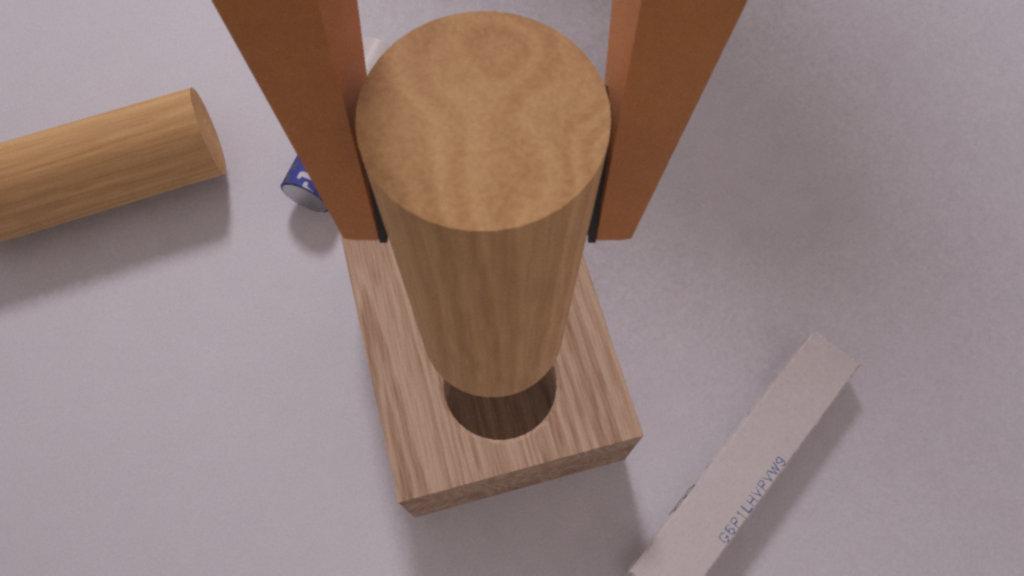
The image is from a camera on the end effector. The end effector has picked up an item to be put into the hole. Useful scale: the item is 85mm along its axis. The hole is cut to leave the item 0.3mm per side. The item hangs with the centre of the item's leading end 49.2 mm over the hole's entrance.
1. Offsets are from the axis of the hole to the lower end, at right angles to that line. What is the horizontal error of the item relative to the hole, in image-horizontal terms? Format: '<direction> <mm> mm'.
left 0.9 mm
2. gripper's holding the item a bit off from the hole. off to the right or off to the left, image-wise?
to the left
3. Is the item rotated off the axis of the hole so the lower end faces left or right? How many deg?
left, 1°
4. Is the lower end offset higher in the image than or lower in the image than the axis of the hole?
lower
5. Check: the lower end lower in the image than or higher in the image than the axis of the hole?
lower
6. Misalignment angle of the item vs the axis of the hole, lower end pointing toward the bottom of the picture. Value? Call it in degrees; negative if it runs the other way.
-1
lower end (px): [492, 328]
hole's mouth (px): [499, 382]
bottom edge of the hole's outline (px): [499, 439]
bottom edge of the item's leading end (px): [492, 397]
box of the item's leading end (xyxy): [422, 263, 562, 396]
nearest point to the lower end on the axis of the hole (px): [496, 324]
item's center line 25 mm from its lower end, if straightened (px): [489, 286]
